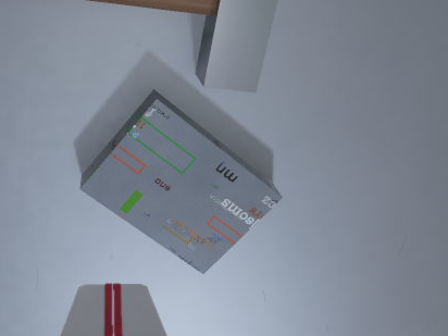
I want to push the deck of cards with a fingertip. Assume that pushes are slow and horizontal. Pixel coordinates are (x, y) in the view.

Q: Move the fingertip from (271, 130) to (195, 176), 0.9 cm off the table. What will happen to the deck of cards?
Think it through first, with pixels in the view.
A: In the view, it goes mostly left.
The center of mass is at (179, 186).
The push's line passes through the center of mass.
Pushing left, through the center of mass, slides it with almost no turn.
Answer: It slides along with almost no turn.
